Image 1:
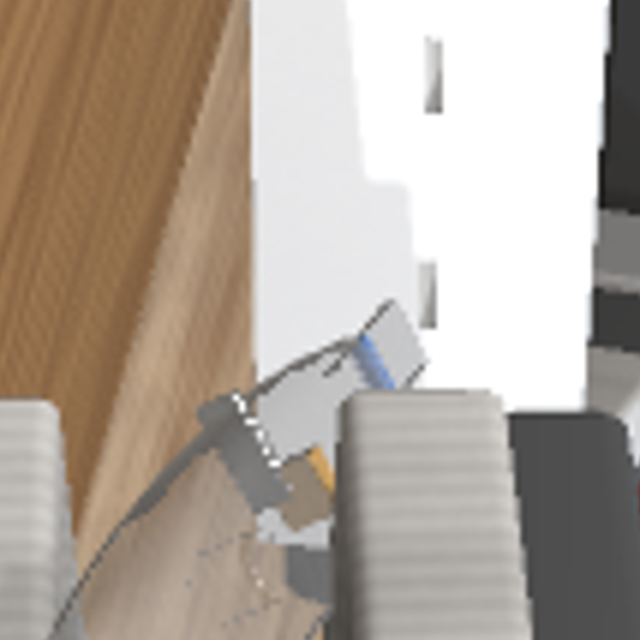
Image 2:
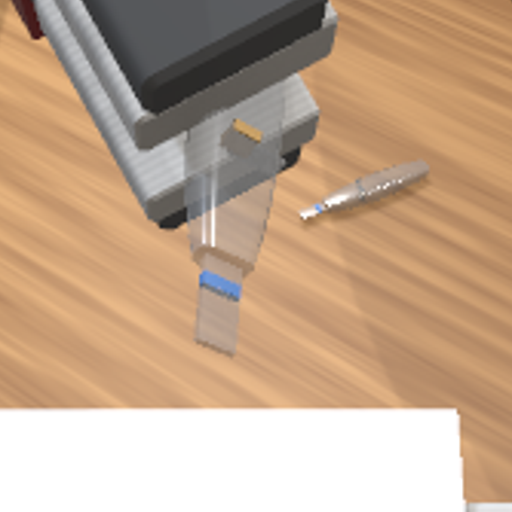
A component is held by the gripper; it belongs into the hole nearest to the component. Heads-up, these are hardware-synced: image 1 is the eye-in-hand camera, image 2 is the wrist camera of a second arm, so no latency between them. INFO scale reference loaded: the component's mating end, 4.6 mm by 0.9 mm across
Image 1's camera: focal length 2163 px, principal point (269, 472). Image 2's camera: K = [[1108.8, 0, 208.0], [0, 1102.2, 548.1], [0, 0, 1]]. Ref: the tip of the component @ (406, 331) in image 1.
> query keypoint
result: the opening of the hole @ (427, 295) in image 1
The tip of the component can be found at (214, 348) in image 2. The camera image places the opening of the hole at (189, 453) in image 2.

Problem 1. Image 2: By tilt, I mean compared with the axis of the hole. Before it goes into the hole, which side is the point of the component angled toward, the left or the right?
It's angled toward the left.
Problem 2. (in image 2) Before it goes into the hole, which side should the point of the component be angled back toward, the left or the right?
It should be angled back toward the right.
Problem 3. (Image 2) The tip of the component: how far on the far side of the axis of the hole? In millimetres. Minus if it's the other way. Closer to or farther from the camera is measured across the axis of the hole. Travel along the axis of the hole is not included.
0.0
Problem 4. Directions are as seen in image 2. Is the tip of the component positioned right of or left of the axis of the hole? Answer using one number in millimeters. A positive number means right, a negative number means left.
+2.5
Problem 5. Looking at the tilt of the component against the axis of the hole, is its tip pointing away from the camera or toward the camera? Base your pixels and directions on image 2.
toward
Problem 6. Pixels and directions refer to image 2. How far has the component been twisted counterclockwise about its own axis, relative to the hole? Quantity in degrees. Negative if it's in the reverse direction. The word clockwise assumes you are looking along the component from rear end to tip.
+31
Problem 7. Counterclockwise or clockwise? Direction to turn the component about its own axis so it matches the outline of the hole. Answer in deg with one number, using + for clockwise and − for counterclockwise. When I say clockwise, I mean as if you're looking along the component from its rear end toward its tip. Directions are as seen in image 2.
+31
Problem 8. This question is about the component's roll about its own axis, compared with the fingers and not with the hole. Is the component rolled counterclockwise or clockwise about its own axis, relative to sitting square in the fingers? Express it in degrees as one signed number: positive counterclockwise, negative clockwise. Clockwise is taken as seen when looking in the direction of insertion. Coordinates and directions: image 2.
+30
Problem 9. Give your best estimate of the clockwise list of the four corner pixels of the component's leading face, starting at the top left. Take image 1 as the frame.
(383, 302), (395, 297), (430, 360), (418, 365)
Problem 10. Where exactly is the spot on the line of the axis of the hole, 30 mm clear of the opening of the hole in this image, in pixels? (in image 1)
(367, 501)
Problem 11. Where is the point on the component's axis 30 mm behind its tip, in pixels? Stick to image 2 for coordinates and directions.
(234, 131)
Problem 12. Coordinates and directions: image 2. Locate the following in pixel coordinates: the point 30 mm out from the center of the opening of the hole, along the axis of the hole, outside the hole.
(191, 197)
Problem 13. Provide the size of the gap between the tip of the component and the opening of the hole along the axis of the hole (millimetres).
11.8 mm
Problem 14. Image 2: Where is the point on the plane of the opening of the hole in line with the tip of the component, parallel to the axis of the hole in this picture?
(214, 453)
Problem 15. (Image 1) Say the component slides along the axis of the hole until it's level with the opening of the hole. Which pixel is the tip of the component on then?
(427, 261)
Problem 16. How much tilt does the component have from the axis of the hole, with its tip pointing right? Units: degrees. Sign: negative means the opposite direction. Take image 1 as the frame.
+8
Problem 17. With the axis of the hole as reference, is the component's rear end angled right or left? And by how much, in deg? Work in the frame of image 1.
left, 8 degrees
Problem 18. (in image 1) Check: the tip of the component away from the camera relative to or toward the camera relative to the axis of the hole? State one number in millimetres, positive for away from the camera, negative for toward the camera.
-2.4
